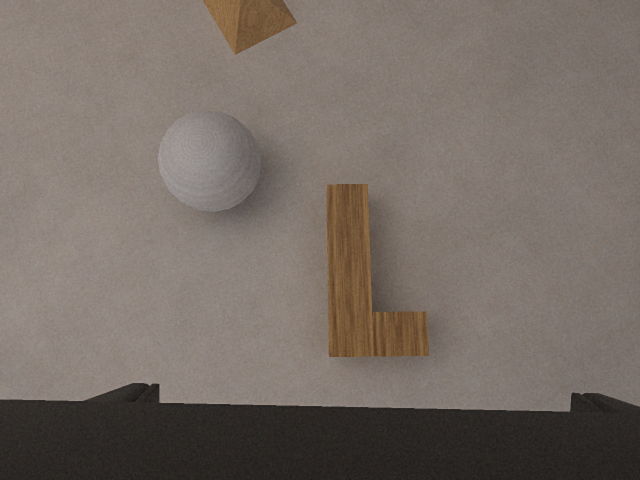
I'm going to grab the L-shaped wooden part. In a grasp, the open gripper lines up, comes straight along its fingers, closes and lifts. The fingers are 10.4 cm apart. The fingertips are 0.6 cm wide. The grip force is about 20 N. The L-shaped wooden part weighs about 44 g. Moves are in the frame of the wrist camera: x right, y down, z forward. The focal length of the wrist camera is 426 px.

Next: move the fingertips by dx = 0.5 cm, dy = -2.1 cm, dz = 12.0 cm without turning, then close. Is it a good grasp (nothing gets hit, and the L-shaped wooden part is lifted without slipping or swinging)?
No.

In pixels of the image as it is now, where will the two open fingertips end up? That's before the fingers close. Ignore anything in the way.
(253, 273) and (447, 277)
